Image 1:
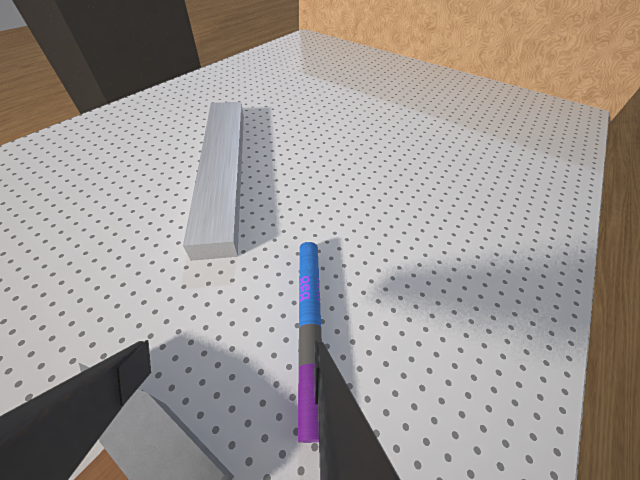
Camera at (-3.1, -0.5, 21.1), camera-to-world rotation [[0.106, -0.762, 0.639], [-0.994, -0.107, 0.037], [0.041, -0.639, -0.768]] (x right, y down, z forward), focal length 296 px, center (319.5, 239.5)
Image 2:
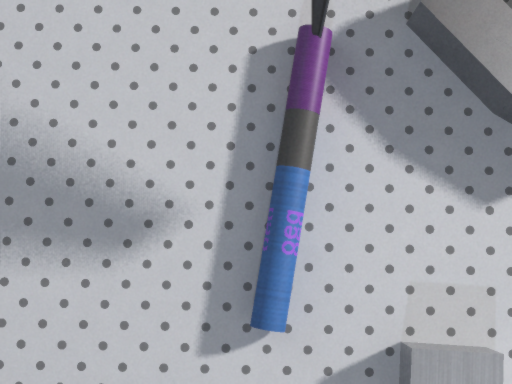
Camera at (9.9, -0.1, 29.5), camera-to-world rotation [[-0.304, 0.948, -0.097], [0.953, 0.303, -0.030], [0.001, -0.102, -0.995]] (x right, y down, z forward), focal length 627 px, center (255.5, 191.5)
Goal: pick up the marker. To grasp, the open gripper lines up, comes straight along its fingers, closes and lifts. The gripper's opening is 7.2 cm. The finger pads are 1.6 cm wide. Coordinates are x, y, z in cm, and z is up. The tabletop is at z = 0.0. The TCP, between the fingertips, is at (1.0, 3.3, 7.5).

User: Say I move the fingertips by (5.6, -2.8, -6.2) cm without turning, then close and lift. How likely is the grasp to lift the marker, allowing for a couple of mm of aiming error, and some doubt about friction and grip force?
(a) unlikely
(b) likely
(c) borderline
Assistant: b

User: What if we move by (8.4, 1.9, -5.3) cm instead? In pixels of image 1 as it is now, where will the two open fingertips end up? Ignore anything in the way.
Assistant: (206, 265) and (301, 266)

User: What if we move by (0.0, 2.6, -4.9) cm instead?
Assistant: (139, 379) and (267, 379)

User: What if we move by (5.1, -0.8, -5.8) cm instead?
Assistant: (229, 311) and (332, 312)
